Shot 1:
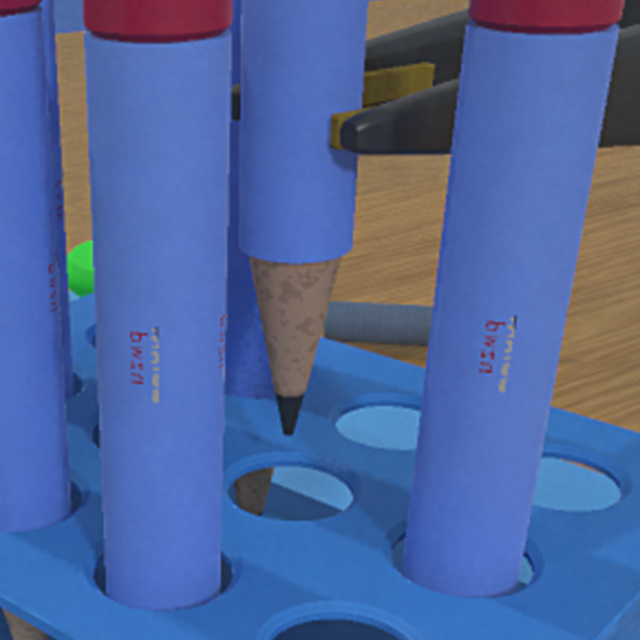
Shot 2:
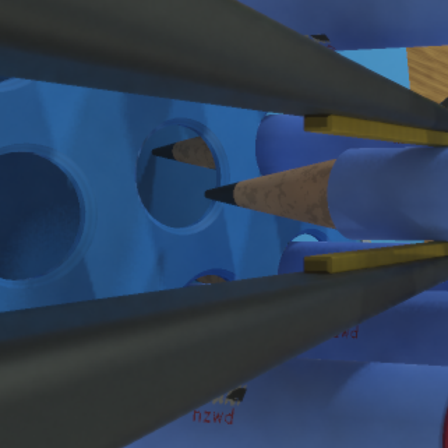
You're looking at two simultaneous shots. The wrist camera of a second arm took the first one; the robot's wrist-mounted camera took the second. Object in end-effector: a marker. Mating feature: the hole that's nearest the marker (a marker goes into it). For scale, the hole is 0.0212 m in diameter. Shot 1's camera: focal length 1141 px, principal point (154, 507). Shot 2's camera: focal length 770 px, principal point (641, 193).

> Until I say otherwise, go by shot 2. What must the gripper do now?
Move the marker 3.6 mm toward the top of the picture and 2.3 mm to the far side. Then guide it straight in.
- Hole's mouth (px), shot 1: (290, 484)
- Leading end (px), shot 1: (288, 433)
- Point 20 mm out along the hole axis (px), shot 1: (296, 375)
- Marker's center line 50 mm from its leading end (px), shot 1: (299, 128)
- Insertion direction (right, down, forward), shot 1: [0.01, 0.86, 0.51]
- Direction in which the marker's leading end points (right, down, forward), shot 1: [0.03, 0.85, 0.52]
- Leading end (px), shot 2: (207, 194)
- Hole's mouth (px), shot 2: (185, 176)
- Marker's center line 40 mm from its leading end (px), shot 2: (389, 194)
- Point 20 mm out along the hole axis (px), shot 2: (269, 175)
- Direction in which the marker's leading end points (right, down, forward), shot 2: [-0.98, 0.00, 0.22]
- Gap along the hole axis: 7.4 mm
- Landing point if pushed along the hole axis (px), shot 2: (176, 194)
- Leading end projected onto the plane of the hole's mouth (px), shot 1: (286, 472)
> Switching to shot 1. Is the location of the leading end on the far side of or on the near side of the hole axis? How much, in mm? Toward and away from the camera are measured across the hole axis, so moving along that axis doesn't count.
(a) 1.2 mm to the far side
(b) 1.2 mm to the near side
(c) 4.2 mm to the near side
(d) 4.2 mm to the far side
d
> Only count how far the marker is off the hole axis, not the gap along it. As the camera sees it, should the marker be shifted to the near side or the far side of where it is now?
the near side
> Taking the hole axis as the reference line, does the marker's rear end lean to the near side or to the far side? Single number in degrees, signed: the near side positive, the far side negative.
1
